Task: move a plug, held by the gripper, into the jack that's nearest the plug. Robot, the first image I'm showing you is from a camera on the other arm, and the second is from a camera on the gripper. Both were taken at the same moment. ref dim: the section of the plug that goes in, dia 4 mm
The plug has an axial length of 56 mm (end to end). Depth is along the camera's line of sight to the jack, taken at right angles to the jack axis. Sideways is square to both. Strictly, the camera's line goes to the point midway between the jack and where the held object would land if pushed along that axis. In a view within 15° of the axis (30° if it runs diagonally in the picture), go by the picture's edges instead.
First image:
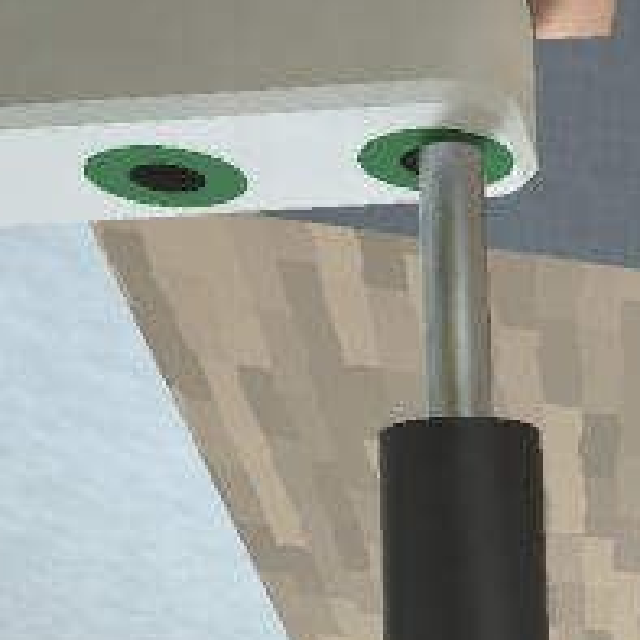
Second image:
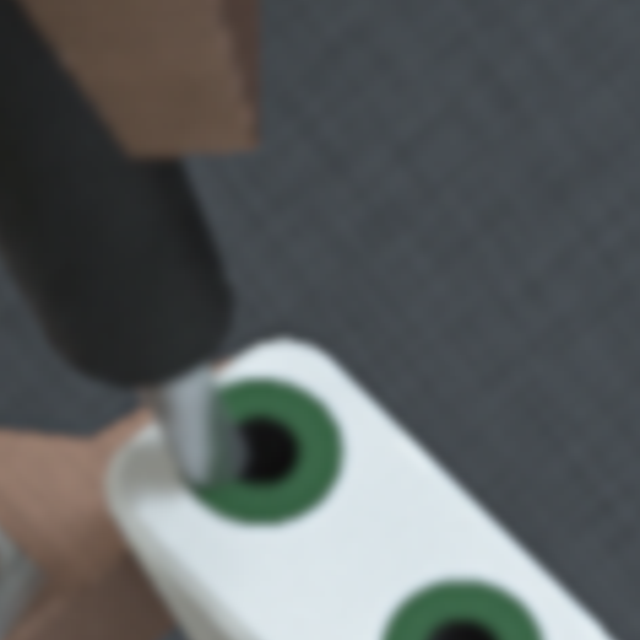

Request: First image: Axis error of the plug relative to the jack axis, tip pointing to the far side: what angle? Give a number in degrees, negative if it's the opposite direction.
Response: 0
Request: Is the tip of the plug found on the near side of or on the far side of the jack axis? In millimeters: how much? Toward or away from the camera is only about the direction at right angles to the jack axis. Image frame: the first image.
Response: near side, 3 mm
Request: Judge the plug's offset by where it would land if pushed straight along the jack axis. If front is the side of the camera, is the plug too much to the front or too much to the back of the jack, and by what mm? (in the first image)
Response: Too much to the front, 3 mm.
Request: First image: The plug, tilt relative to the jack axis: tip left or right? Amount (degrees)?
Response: 0°
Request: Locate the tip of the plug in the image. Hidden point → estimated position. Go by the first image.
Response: (450, 146)
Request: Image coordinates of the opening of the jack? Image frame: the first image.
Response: (437, 161)
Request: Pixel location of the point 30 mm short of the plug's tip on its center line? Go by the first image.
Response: (467, 632)
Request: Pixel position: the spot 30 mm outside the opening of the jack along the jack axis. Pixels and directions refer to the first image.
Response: (452, 633)
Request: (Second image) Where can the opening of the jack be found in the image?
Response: (261, 451)
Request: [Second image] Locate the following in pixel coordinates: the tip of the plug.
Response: (212, 459)
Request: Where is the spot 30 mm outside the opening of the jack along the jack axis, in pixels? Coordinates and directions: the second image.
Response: (134, 161)
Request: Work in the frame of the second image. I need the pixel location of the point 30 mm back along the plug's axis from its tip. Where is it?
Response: (71, 169)
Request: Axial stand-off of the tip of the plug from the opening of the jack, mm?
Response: 0 mm
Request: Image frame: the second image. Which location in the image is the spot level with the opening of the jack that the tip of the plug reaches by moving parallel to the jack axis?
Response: (213, 460)
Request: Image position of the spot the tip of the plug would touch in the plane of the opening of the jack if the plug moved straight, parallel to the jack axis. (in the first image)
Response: (450, 144)
